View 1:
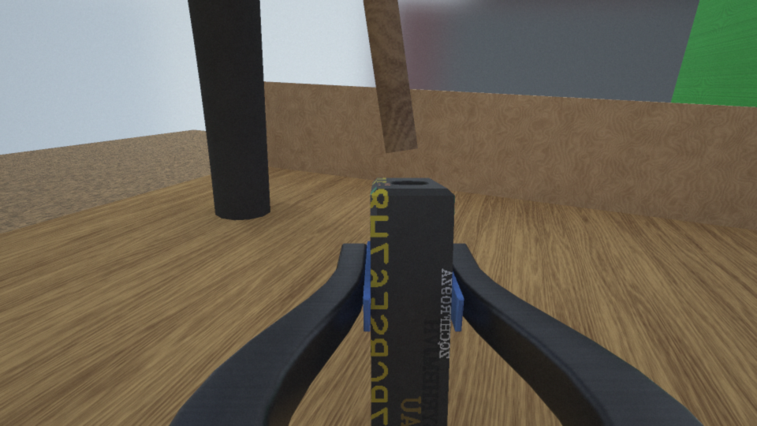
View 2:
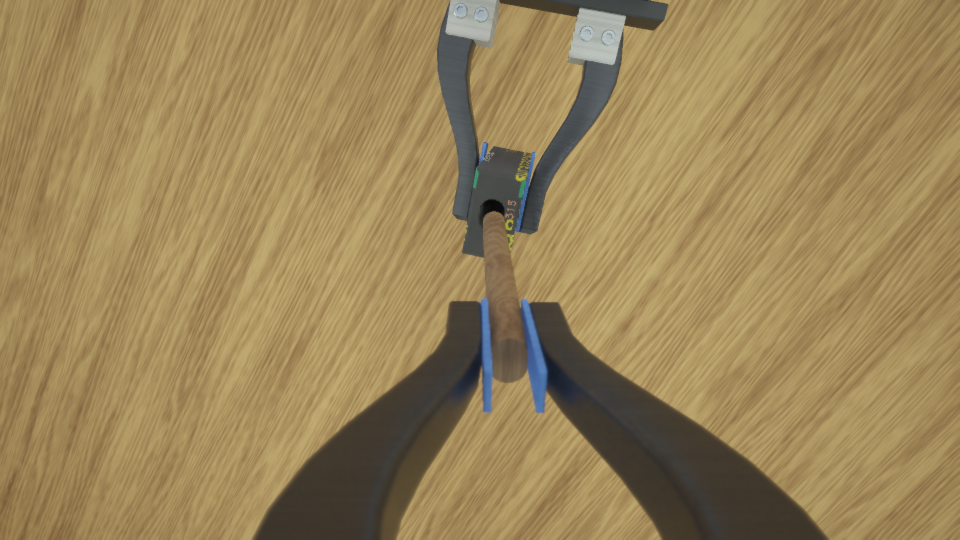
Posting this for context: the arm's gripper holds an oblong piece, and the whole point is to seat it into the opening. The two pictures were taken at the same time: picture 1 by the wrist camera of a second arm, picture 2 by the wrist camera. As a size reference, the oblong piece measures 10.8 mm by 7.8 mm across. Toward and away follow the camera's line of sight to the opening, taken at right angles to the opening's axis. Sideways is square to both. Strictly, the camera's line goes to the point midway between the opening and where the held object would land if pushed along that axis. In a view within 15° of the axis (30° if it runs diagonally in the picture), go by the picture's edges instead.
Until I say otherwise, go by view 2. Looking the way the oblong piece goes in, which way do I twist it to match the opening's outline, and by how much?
Clockwise, 9°
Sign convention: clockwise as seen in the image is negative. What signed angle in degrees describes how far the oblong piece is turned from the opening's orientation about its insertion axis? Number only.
9
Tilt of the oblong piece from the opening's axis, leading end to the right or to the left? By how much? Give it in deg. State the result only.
left, 9 deg
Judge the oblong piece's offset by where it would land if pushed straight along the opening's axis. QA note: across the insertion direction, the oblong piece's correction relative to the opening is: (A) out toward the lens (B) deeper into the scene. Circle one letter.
A
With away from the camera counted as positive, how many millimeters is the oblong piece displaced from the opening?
1 mm
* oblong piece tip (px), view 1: (401, 150)
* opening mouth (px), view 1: (409, 182)
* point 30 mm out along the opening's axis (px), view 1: (410, 62)
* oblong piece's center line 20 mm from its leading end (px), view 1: (390, 71)
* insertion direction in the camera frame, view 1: [0.00, 0.99, 0.17]
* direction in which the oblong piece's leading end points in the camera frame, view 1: [0.15, 0.98, 0.16]
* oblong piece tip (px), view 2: (493, 225)
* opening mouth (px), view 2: (491, 215)
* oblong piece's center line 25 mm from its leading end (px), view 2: (496, 251)
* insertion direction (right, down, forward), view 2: [0.14, -0.38, 0.92]
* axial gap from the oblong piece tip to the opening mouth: 8 mm
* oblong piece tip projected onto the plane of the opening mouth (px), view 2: (496, 219)
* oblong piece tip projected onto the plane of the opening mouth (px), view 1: (401, 182)
